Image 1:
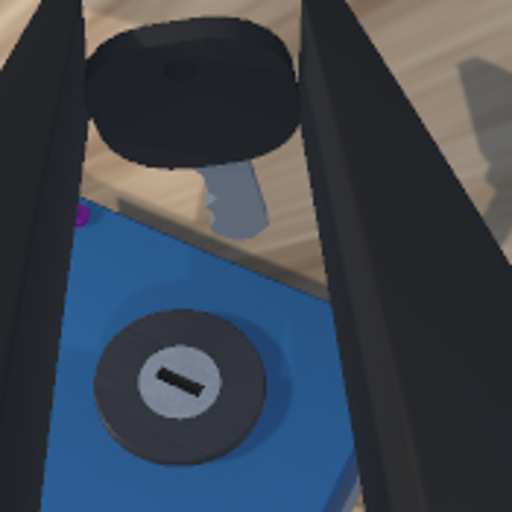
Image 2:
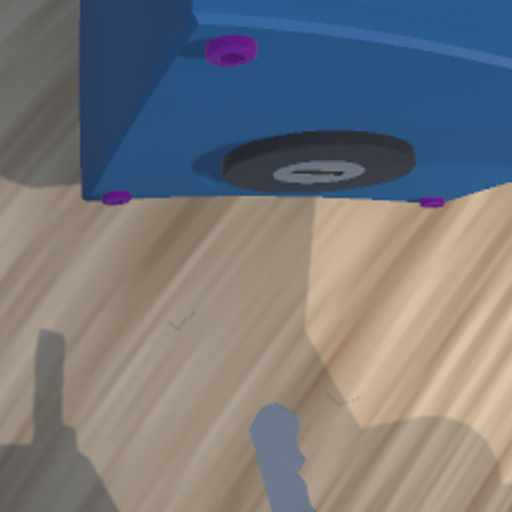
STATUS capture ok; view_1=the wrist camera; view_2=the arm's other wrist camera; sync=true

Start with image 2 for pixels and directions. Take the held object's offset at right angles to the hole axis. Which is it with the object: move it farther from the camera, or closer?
Move it closer to the camera, 7.3 mm.
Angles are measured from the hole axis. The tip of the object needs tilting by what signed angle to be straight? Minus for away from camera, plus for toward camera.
+6°
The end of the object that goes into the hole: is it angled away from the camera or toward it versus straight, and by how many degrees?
Away from the camera, 6°
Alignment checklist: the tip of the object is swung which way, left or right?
left
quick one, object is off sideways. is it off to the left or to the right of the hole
to the left
